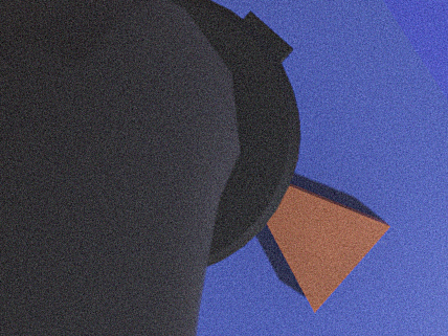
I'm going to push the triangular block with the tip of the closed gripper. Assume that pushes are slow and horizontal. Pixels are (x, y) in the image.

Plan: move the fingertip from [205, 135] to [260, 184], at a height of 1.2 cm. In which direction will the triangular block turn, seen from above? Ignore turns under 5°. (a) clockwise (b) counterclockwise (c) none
c
